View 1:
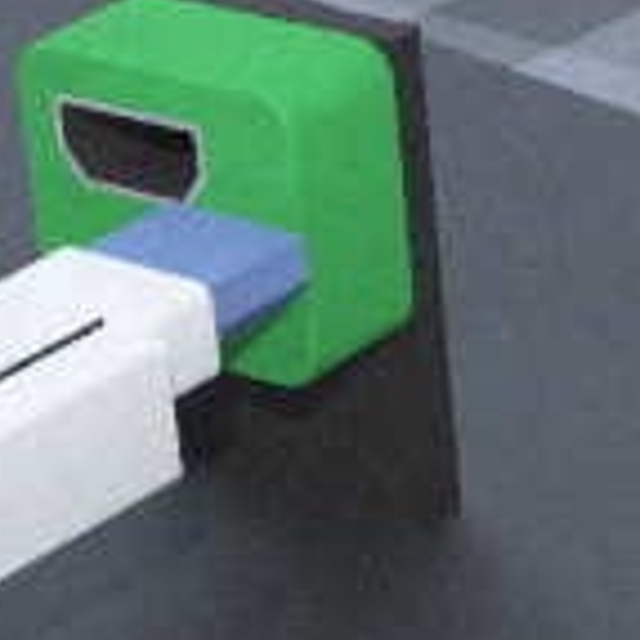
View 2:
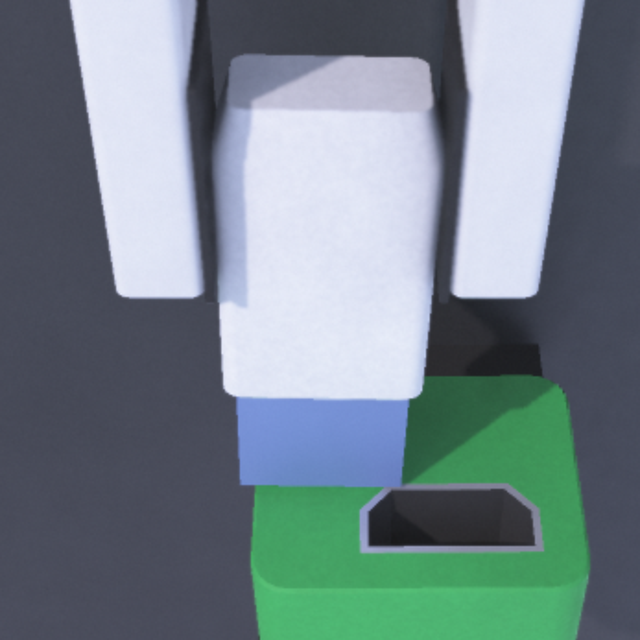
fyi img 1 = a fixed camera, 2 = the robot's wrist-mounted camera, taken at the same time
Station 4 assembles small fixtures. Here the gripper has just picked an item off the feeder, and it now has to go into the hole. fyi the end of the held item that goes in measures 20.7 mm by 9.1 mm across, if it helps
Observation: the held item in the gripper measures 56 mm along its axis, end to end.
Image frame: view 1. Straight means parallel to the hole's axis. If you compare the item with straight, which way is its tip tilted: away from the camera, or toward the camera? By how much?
Toward the camera, 3 degrees

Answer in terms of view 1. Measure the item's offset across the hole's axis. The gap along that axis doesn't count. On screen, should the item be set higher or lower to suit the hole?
higher

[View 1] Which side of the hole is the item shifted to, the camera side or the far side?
The camera side, 9.3 mm.

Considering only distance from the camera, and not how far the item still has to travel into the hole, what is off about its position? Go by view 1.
It is too close to the camera

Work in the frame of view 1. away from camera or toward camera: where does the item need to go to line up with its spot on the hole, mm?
away from camera, 9.3 mm
